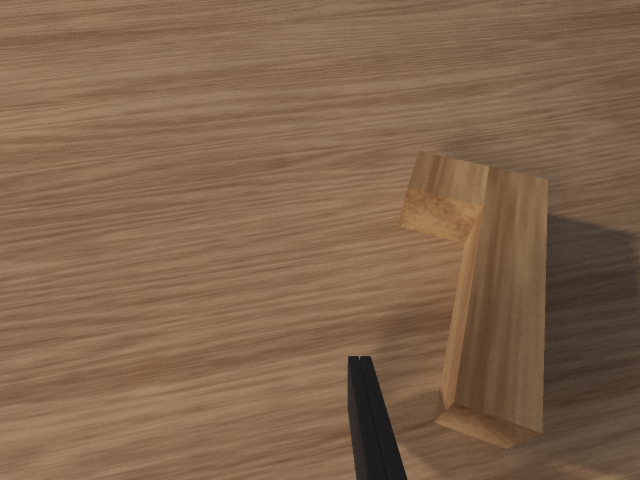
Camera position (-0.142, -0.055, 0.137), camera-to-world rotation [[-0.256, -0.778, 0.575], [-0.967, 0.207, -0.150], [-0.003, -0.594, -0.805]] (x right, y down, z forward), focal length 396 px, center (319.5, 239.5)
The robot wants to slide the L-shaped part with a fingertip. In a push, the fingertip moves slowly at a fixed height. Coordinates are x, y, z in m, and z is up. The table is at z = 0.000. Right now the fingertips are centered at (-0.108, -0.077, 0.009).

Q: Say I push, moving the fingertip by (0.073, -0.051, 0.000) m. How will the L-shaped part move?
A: It slides, and turns clockwise by about 20° (seen from above).

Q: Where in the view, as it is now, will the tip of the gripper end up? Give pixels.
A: (418, 190)

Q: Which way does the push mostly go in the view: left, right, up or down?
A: up

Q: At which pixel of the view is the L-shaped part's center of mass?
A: (482, 264)

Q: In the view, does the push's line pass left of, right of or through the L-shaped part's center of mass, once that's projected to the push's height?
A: Left of it

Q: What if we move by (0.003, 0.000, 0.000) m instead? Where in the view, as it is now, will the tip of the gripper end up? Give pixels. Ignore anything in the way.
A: (356, 372)
